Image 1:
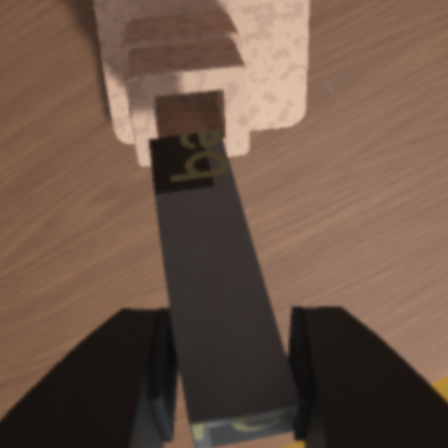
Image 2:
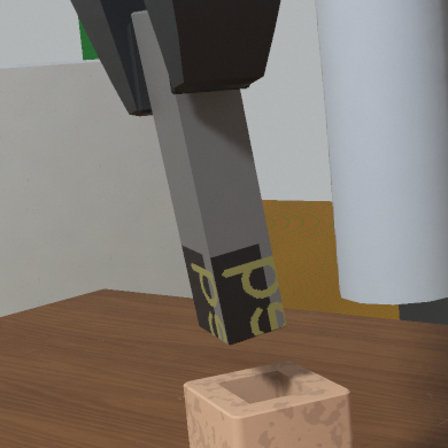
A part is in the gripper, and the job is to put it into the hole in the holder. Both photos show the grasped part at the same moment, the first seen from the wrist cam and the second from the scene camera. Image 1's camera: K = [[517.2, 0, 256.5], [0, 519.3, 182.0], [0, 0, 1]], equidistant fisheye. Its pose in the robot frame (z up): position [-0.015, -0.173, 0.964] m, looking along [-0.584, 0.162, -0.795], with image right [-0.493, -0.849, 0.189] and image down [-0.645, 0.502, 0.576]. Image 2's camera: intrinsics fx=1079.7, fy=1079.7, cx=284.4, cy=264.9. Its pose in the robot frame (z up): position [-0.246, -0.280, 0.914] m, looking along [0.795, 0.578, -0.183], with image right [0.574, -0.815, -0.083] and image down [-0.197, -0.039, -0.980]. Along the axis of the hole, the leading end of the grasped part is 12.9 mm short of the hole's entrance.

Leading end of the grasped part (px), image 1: (185,155)
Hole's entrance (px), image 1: (190,118)
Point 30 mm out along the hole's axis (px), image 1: (202,186)
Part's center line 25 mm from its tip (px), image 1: (201,233)
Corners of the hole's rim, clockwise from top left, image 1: (151,96), (224,89), (226,138), (158,146)
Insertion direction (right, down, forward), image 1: [-0.19, -0.58, 0.80]
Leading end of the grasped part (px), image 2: (242,327)
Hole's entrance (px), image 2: (264,386)
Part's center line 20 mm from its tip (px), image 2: (223,236)
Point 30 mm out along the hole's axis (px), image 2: (251,246)
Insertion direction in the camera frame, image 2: [0.08, 0.98, 0.18]
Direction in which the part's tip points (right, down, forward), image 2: [0.18, 0.95, 0.27]
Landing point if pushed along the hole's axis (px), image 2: (247,386)
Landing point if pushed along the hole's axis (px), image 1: (182,128)

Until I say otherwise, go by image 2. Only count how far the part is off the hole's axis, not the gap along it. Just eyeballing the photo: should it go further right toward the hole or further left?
It should go further right.

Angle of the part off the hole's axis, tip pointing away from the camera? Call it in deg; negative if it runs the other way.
+5

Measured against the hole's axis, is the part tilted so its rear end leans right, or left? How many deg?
6° left

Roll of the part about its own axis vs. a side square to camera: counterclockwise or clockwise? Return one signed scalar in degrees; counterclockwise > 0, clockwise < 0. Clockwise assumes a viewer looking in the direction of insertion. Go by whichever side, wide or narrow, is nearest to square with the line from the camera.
+19

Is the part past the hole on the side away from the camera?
Yes

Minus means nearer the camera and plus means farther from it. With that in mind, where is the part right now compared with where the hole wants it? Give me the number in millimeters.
+1.1 mm

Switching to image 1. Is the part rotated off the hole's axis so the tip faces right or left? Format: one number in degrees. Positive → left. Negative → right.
+2

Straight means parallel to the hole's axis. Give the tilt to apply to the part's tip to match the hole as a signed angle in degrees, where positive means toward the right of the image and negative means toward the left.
+2°

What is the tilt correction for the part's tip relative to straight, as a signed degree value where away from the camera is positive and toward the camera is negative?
+8°

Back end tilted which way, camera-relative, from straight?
Away from the camera.
